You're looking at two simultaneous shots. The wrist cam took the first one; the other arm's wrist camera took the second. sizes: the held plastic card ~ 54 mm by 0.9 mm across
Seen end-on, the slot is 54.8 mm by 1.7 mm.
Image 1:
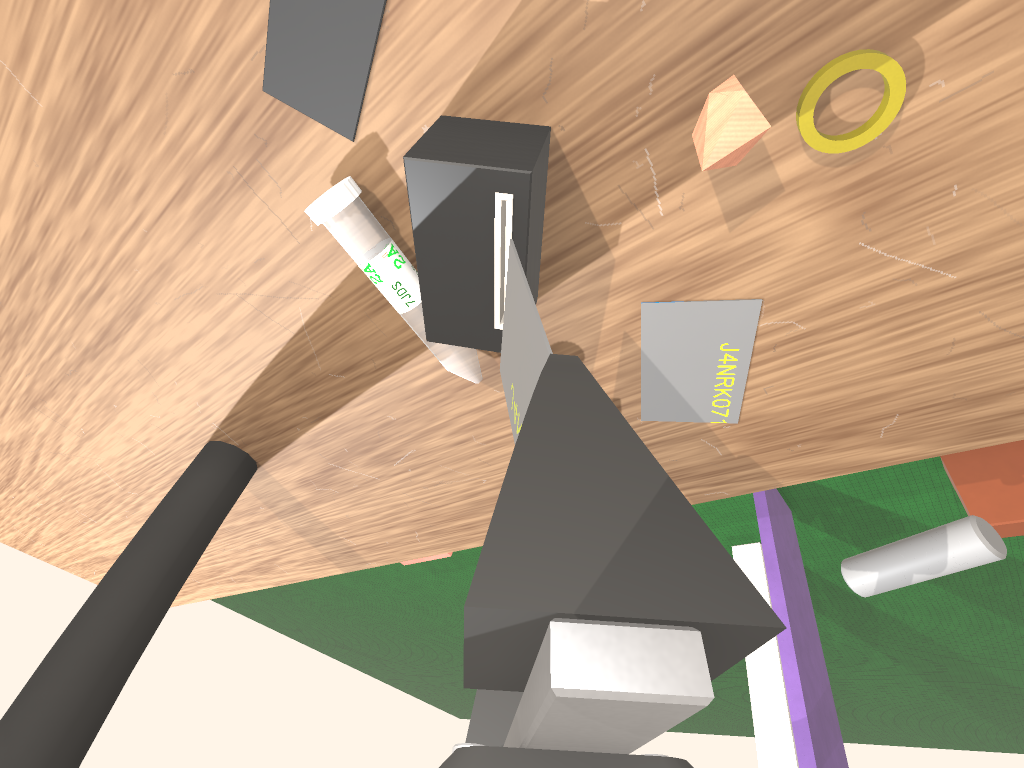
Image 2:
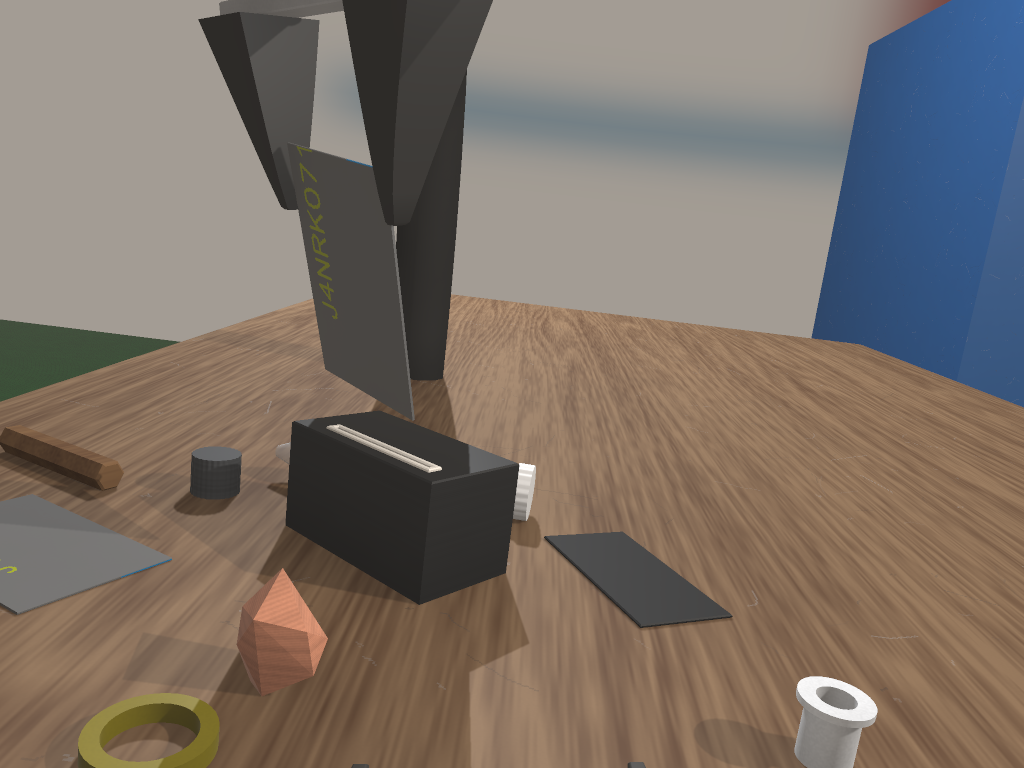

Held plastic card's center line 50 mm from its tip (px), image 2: (349, 264)
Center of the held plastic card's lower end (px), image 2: (367, 393)
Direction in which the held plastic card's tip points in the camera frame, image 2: [0.03, 0.86, 0.50]
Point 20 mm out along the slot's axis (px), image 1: (490, 300)
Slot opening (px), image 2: (381, 445)
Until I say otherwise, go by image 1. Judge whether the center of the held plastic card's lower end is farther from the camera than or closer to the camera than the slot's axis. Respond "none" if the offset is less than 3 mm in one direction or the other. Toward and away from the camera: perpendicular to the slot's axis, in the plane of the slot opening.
none
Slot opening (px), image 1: (502, 270)
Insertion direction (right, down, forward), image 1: [0.19, -0.70, 0.69]
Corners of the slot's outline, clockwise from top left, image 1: (500, 202), (505, 203), (503, 325), (499, 324)
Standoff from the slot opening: 19.2 mm
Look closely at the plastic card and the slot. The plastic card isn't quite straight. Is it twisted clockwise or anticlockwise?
clockwise
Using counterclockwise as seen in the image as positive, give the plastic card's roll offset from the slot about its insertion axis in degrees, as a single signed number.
-3
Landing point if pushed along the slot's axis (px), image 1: (515, 280)
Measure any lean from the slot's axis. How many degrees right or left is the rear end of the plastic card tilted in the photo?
17° right.
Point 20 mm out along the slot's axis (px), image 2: (385, 392)
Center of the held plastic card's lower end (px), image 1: (505, 310)
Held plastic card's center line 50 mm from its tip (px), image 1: (529, 402)
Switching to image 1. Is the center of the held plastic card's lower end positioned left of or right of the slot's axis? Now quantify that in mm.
Right, 6.2 mm
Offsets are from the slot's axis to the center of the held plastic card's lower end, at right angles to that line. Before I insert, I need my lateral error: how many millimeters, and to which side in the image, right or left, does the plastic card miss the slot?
6.2 mm, right
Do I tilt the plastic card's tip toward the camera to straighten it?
Yes.
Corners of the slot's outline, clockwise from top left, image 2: (336, 427), (339, 426), (431, 465), (428, 466)
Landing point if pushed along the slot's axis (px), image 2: (363, 444)
